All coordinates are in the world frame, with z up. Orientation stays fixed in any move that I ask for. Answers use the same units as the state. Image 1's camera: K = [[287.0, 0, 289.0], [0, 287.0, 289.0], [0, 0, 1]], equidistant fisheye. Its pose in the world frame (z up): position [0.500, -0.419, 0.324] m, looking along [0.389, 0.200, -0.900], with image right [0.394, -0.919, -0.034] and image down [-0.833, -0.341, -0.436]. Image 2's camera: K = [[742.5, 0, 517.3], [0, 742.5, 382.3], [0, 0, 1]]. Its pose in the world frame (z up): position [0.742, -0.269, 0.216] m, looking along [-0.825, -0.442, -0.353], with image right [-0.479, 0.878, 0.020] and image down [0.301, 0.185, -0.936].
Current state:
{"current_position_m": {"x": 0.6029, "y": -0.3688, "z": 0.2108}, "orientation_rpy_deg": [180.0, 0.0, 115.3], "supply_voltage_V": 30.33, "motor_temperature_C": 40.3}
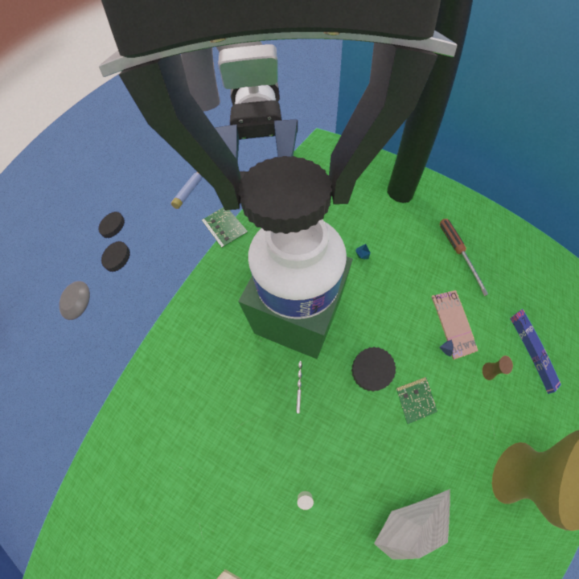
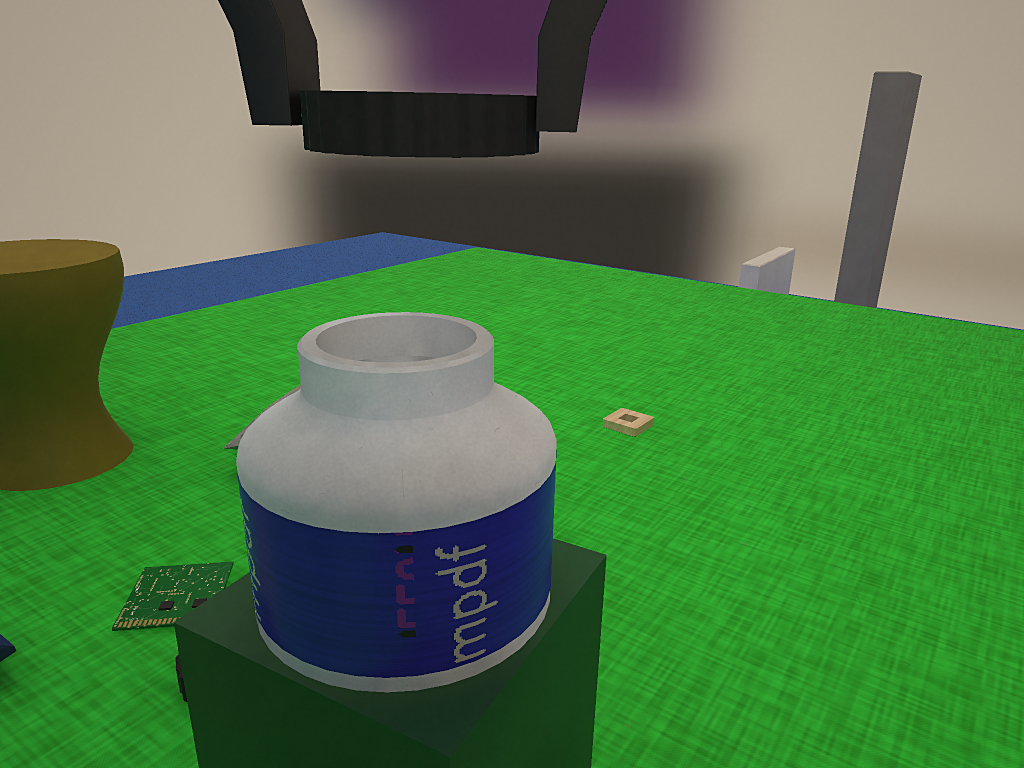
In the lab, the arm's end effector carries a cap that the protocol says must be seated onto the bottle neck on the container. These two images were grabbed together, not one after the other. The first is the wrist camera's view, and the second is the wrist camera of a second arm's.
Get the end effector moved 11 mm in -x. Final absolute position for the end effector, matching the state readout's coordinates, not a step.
{"x": 0.5919, "y": -0.3688, "z": 0.2108}

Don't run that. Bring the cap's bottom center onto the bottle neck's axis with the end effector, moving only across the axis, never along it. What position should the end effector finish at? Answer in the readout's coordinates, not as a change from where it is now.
{"x": 0.6112, "y": -0.3715, "z": 0.2108}
